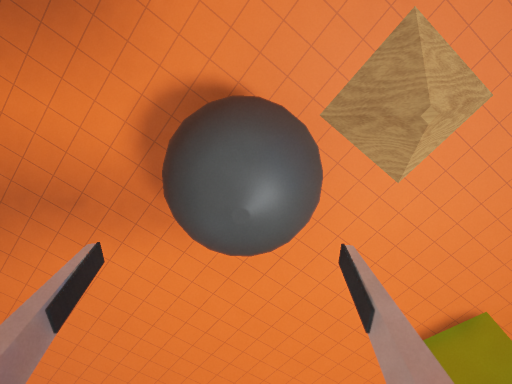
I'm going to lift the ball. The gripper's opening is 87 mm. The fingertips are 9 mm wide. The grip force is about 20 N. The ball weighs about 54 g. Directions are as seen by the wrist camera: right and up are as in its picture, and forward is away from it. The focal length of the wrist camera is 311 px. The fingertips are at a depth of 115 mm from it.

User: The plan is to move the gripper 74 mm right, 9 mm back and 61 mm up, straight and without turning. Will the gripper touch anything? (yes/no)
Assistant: yes
